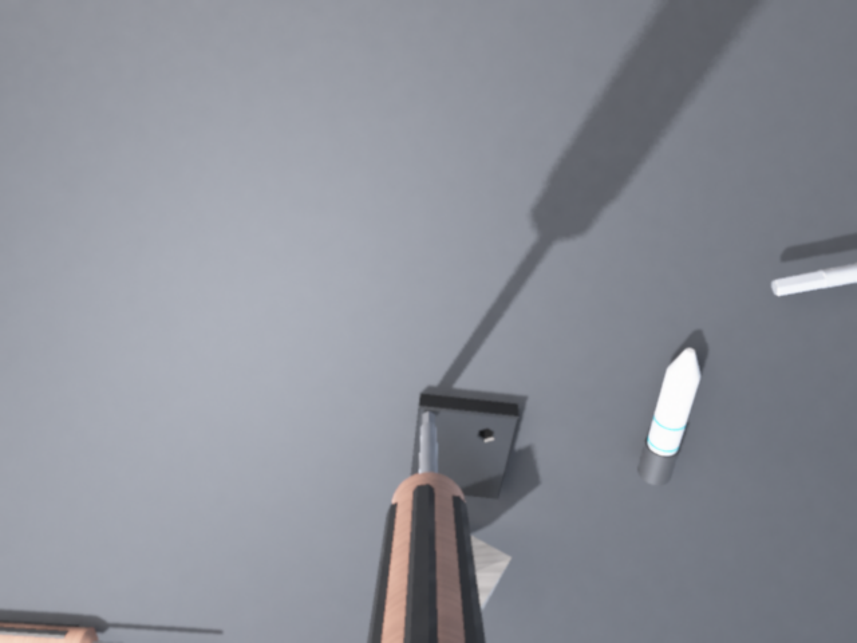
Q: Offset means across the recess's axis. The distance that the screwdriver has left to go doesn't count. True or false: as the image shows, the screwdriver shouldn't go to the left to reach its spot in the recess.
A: True

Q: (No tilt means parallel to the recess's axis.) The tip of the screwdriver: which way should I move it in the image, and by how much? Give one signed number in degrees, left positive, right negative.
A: -3°

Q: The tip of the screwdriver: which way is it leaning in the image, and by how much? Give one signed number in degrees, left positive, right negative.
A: 3°

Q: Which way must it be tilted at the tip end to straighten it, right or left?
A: right

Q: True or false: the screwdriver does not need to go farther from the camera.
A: False

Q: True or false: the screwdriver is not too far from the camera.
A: True

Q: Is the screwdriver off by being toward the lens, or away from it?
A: Toward the lens, 7.3 mm.

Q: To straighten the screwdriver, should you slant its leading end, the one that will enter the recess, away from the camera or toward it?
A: toward

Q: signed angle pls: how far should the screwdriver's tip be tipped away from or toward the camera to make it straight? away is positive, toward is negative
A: -27°
